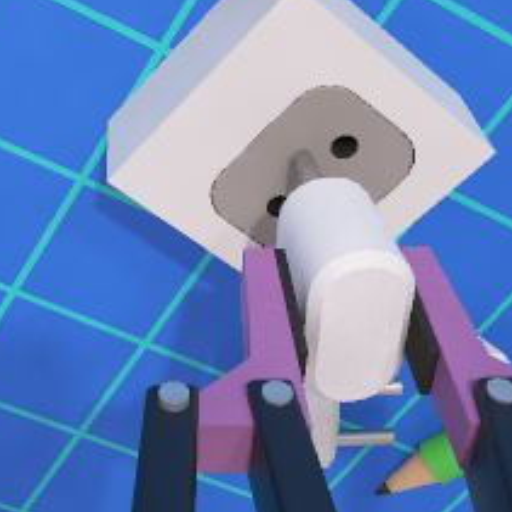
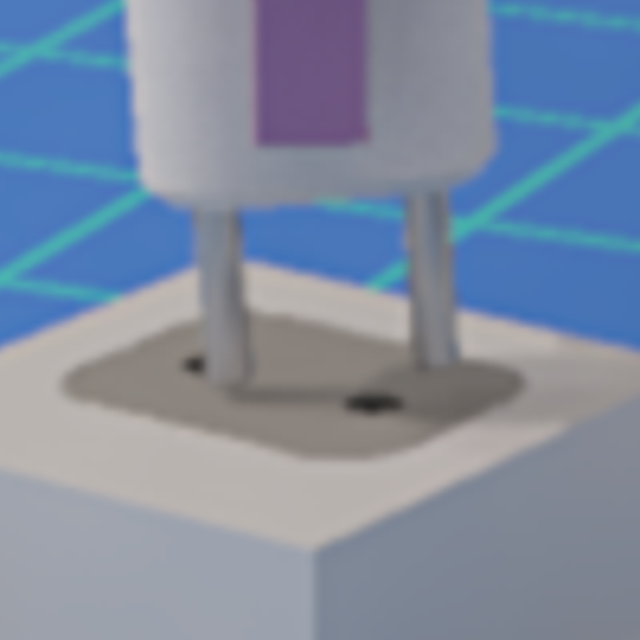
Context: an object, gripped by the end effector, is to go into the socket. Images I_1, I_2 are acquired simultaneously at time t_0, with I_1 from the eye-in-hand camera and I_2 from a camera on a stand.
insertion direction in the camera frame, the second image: [0.03, 0.90, 0.44]
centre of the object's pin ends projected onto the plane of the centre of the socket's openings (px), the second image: (333, 393)
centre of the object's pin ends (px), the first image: (298, 197)
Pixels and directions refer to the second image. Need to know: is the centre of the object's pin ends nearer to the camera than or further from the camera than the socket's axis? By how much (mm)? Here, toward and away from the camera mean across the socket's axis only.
2.7 mm nearer
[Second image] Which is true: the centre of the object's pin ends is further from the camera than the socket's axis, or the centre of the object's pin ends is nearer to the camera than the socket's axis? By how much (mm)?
2.7 mm nearer
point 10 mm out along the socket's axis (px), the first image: (320, 204)
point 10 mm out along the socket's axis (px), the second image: (290, 280)
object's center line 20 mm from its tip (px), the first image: (322, 251)
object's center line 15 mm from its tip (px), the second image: (321, 214)
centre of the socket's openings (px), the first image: (311, 177)
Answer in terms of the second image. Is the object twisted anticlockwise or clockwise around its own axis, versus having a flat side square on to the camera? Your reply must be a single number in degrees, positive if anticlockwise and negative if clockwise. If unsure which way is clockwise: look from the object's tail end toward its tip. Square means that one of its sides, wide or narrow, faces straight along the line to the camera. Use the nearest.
0
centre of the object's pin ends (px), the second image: (333, 373)
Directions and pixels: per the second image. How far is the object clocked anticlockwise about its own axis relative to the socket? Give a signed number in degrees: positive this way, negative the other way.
+39
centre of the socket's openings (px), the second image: (292, 384)
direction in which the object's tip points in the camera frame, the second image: [0.09, 0.92, 0.38]
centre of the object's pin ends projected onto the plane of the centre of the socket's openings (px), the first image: (296, 192)
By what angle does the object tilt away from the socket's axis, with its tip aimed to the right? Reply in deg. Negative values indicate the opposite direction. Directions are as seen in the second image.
+3
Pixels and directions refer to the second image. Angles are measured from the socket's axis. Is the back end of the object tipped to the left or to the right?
left
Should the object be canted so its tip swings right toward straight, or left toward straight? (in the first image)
Right
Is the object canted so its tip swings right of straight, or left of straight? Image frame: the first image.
Left
